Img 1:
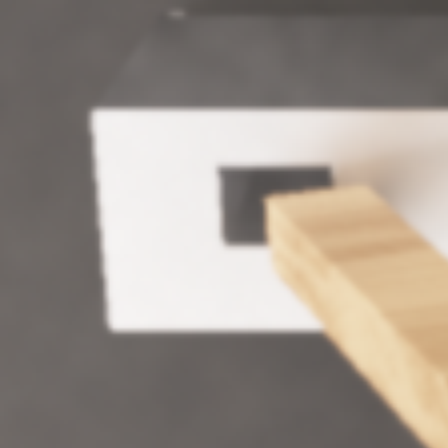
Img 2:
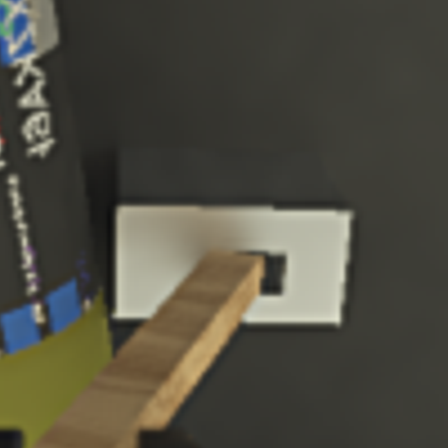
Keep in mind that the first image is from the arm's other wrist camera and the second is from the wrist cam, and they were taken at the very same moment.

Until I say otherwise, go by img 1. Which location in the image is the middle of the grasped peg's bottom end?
(317, 227)

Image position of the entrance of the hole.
(277, 207)

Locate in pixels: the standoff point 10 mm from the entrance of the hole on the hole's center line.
(265, 240)

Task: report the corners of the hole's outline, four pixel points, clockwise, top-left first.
(217, 166), (332, 165), (335, 248), (223, 248)

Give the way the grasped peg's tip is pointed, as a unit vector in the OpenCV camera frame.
[-0.40, -0.32, 0.86]

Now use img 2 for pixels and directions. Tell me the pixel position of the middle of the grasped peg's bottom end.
(236, 270)

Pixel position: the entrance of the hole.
(256, 273)

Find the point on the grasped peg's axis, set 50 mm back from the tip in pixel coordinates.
(140, 388)

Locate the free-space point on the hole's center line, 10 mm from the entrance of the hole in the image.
(261, 294)

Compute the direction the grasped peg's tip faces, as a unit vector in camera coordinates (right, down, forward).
[0.40, -0.41, 0.82]

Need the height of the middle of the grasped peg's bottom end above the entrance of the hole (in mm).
2.0 mm

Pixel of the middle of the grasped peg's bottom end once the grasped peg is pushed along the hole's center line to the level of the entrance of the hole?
(235, 266)

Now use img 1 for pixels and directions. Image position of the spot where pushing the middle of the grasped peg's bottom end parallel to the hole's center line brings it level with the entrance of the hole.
(319, 220)

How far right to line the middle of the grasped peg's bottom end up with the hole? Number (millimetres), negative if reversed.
-4.3

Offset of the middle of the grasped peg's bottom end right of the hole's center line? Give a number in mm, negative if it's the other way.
4.3

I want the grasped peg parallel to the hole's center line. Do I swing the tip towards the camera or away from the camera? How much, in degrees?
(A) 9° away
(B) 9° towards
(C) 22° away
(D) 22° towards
B

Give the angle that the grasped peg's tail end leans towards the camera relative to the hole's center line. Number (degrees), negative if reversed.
9

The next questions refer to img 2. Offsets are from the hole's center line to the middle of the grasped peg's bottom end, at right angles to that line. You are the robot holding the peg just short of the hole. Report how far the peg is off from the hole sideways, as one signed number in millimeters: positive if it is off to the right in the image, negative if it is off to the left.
-3.5 mm

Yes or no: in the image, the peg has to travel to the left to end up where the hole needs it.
No

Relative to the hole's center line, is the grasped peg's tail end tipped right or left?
Left

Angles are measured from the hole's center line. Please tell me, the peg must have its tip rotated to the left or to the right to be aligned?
To the left.
